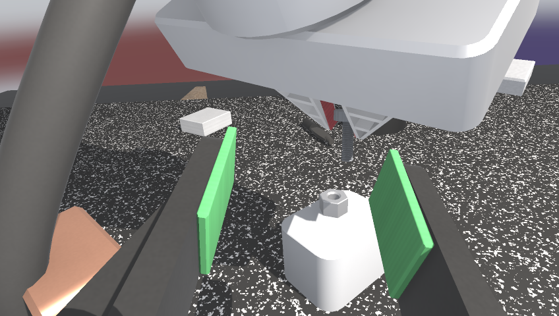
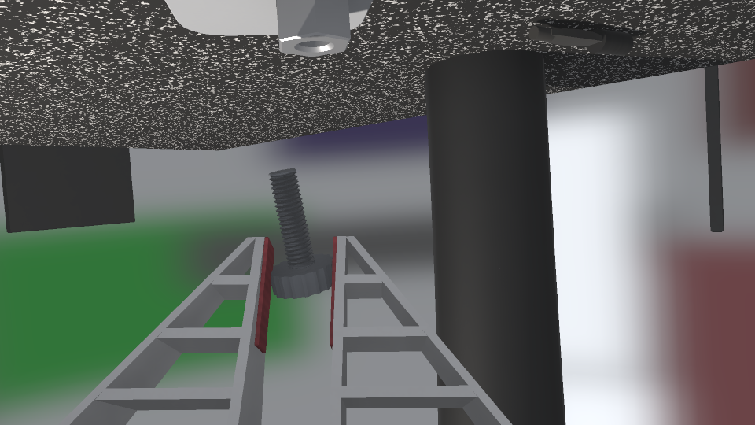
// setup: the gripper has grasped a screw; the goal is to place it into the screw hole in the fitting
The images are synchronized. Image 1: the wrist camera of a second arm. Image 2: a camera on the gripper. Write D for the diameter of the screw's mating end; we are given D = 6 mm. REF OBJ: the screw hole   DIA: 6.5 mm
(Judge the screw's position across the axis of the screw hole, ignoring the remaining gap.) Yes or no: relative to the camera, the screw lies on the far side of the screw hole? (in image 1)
No
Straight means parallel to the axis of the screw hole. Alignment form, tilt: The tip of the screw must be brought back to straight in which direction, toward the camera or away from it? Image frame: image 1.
The tip must be brought back 12° away from the camera.
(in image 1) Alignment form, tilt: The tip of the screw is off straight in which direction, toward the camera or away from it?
The tip is off straight by 12° toward the camera.
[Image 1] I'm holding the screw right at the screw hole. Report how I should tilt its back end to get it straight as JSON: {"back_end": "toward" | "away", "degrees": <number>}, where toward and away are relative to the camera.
{"back_end": "toward", "degrees": 12}
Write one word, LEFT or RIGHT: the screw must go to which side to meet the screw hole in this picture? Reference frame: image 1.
LEFT
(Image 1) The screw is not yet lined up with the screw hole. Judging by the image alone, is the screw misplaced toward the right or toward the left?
Toward the right
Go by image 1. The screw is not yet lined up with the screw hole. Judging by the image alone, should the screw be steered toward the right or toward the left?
Toward the left
